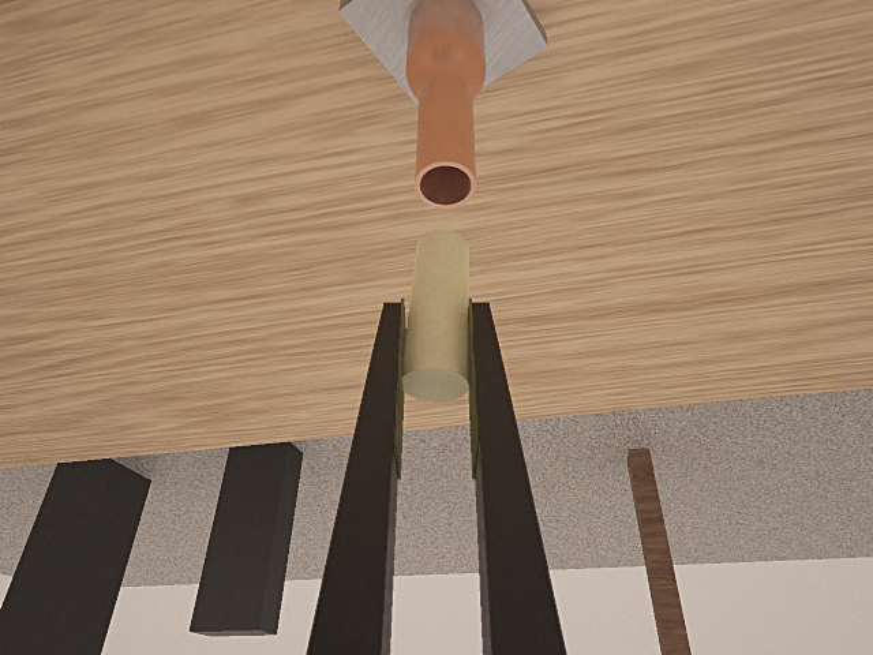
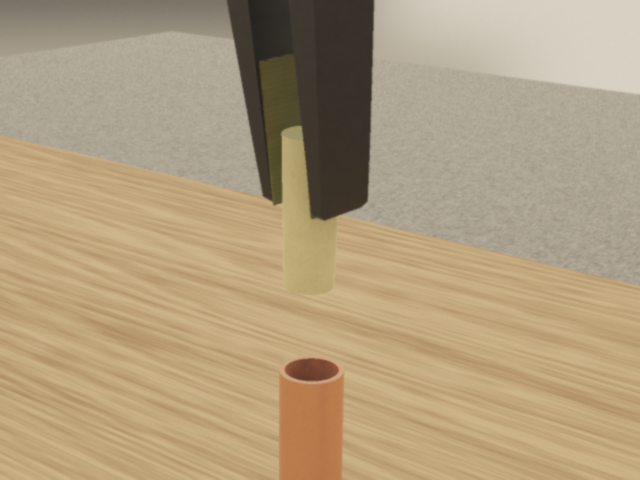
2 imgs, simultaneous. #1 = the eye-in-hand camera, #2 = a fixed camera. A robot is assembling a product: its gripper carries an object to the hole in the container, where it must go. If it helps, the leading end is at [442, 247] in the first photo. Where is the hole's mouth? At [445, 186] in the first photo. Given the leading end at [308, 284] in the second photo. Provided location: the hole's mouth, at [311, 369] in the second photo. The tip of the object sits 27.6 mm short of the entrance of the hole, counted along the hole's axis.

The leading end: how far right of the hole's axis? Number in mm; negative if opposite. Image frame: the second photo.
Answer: -1.1
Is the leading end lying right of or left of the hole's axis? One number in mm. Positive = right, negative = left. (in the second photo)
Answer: -1.1
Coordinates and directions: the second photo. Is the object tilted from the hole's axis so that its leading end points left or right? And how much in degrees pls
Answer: 1 deg left
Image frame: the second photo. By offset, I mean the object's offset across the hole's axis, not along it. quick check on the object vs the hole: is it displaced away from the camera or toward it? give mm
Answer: toward the camera, 1.9 mm
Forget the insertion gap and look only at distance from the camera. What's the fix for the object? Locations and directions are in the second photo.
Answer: Move it away from the camera.
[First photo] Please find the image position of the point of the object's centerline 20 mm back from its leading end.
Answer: [439, 303]
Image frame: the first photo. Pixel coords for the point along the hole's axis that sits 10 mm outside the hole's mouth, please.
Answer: [445, 208]
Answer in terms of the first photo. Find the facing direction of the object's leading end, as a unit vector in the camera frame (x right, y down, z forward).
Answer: [0.05, -0.82, 0.58]
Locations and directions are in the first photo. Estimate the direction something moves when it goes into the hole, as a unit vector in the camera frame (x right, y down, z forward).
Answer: [0.01, -0.83, 0.56]
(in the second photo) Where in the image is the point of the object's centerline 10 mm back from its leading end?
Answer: [309, 252]
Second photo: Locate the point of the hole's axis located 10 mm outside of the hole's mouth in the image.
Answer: [312, 338]
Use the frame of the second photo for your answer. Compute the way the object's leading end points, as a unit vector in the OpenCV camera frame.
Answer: [-0.02, 0.93, 0.36]
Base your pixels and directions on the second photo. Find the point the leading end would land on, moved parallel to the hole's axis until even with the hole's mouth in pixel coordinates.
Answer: [307, 372]
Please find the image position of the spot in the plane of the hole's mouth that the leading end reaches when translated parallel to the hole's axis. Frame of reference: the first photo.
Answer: [442, 180]
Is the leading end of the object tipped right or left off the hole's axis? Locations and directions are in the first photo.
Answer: Right
